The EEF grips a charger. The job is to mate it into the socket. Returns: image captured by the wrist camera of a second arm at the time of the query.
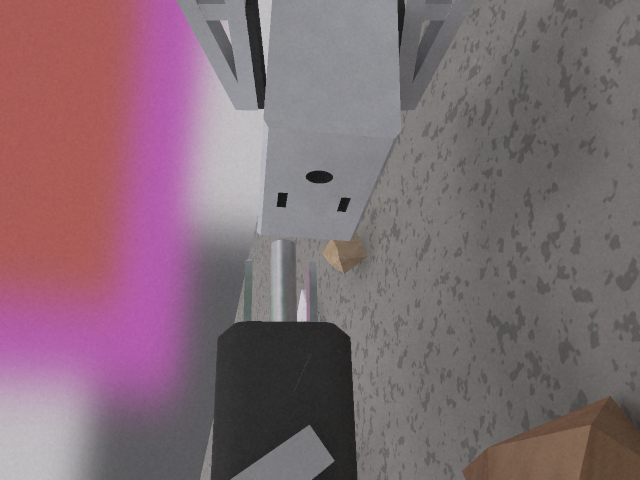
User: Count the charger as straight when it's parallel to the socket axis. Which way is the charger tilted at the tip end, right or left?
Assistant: Left
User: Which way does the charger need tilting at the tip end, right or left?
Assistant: Right
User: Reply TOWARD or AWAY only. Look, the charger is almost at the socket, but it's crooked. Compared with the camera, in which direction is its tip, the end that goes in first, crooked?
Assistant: AWAY
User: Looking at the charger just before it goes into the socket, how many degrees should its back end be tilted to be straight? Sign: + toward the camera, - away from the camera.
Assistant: -4°
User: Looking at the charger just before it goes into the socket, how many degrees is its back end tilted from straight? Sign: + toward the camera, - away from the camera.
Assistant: +4°
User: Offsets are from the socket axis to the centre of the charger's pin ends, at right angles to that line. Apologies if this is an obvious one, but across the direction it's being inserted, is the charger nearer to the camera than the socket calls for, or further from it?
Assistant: further
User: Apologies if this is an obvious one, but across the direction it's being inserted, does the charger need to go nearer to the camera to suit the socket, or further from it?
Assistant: nearer
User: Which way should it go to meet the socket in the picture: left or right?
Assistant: Right
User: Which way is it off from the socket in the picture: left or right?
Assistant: Left
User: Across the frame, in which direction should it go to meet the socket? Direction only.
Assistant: right
